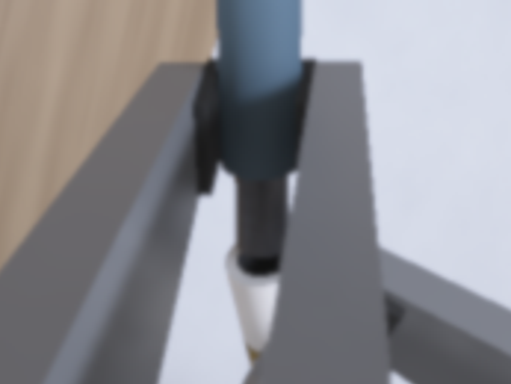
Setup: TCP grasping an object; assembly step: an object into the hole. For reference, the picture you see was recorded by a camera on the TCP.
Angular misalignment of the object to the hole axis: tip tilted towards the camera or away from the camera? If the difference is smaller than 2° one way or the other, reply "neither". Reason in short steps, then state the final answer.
If it were straight, the object would be seen about 50° from end-on
It's seen about 64° from end-on
Its back end leans 64 - 50 = 14° away from the camera, so its tip points towards the camera
Answer: towards

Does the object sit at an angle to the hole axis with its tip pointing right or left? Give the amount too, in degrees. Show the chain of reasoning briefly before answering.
Tip at (262, 245)
30 mm back along its center line: (259, 54)
If it were straight, that would be at (224, 81)
The difference has a component of 41.2 px right
At about 7.1 px/mm, that's 41.2 / 7.1 = 5.8 mm
Its back end leans asin(5.8 / 30) = 11° that way, so its tip points left
Answer: left, 11°

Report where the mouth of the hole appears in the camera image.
(266, 256)

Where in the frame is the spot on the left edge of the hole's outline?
(236, 263)

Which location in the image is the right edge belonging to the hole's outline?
(296, 248)

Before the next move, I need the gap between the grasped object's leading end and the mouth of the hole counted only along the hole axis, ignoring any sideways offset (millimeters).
2.0 mm

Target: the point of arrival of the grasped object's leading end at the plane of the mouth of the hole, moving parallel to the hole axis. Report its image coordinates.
(264, 255)
